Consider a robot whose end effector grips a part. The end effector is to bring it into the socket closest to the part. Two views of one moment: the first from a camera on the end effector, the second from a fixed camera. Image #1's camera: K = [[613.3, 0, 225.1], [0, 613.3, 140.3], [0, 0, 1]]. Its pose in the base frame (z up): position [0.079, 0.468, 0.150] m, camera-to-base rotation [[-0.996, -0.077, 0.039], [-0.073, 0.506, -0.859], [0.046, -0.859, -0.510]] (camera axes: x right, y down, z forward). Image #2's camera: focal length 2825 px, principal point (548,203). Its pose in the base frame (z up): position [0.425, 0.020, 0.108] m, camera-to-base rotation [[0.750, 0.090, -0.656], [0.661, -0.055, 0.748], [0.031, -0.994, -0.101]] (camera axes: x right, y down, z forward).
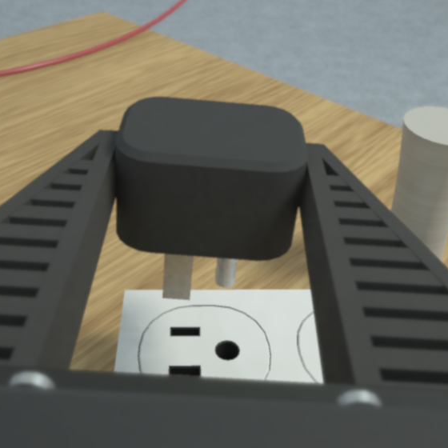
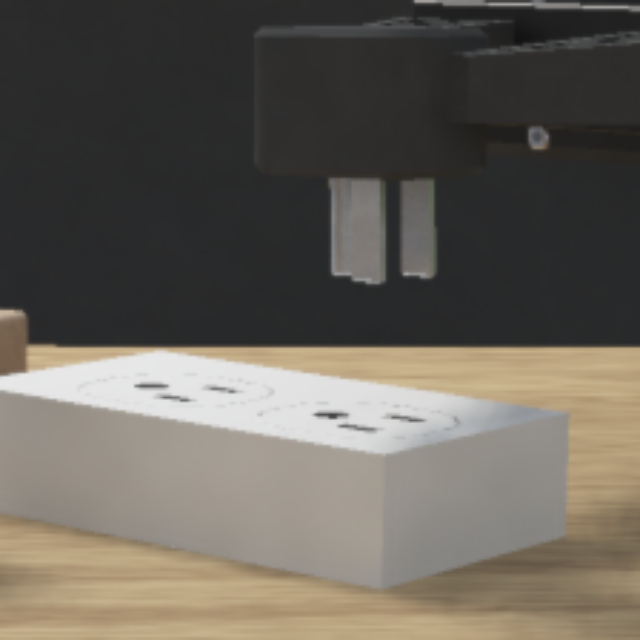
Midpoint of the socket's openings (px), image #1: (204,350)
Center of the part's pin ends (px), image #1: (199,280)
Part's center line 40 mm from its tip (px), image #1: (212,136)
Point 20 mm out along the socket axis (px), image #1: (207,294)
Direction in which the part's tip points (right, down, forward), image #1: [-0.09, 0.86, 0.51]
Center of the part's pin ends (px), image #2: (371,276)
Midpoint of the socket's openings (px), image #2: (358,419)
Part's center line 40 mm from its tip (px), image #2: (369,40)
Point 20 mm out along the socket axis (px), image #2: (361,303)
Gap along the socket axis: 24.6 mm
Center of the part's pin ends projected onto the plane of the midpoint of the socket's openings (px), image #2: (367,420)
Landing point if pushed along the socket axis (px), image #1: (197,350)
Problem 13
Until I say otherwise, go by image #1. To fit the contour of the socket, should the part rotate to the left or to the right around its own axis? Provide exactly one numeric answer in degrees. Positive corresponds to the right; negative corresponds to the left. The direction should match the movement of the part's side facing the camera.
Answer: +3.5
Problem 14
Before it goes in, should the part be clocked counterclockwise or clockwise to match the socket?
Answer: counterclockwise
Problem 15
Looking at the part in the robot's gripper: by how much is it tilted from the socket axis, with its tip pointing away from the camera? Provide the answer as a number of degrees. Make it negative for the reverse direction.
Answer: 0.0
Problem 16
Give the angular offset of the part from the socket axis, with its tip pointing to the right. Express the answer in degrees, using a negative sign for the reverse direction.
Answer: -2.4
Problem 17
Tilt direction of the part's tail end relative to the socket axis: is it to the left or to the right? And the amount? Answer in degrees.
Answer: Right, 2.4°
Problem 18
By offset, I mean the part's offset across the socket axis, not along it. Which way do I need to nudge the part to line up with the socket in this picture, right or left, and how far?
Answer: Right, 1.9 mm
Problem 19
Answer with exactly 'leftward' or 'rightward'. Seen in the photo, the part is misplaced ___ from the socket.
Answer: leftward
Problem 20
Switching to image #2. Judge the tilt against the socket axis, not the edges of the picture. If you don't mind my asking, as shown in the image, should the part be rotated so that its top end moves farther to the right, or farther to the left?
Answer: Its top end should move 1.8° farther to the right.
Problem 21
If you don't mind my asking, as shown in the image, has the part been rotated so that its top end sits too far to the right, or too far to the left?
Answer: Its top end sits 1.8° too far to the left.
